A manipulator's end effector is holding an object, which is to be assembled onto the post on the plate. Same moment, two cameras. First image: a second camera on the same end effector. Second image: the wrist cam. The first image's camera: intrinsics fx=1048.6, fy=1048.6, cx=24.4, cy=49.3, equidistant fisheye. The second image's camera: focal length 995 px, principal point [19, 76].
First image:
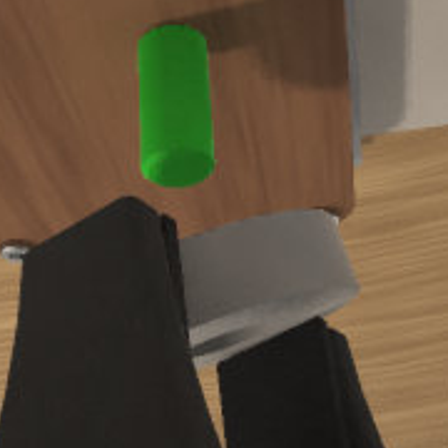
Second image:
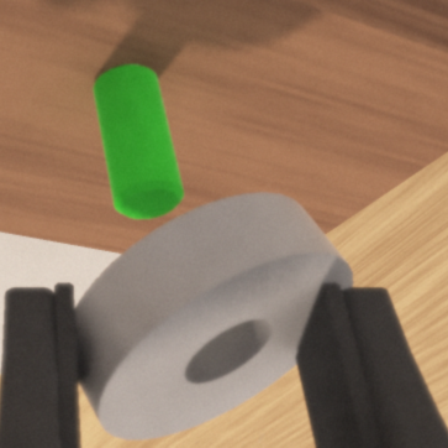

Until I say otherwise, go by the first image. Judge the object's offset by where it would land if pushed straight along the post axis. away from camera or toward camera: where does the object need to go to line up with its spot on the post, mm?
toward camera, 1.1 mm
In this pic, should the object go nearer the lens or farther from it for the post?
Nearer
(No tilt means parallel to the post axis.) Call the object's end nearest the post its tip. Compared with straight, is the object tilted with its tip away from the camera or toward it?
It's tilted with its tip toward the camera.
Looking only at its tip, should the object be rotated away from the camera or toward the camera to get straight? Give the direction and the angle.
Away from the camera, 11°
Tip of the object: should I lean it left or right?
Right.
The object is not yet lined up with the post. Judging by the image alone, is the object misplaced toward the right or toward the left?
Toward the right
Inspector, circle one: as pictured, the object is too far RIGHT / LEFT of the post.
Right
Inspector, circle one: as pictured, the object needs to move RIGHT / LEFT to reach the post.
Left
